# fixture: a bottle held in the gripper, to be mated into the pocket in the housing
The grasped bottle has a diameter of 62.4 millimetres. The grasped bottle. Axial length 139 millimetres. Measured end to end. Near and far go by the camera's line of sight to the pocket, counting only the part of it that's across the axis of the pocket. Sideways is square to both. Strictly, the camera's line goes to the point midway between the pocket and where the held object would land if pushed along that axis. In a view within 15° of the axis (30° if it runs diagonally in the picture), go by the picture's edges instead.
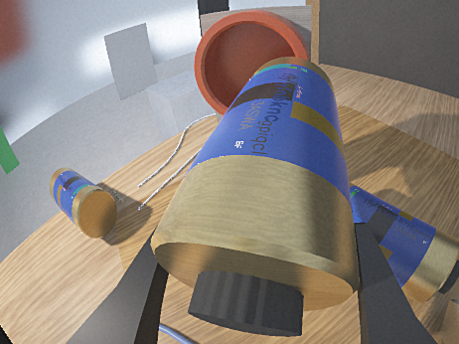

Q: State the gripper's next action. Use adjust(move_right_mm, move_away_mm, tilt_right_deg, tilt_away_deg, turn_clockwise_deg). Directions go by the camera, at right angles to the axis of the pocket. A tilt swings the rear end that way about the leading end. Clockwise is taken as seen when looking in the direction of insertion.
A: adjust(-34.6, -5.7, 2, -1, 0)
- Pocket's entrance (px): (248,72)
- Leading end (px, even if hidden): (290,98)
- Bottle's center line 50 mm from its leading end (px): (281,139)
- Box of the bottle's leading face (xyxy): [250, 59, 331, 132]
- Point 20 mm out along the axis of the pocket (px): (240,82)
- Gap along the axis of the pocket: 1.3 mm
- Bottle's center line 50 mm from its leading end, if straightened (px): (284,138)
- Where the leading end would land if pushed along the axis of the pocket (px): (290,97)
